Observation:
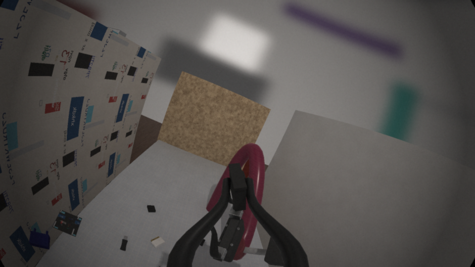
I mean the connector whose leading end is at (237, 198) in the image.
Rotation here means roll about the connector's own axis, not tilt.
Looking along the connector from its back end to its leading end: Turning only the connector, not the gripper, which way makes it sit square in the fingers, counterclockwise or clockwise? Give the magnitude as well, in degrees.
Clockwise, 10°
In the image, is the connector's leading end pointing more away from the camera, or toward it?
Away
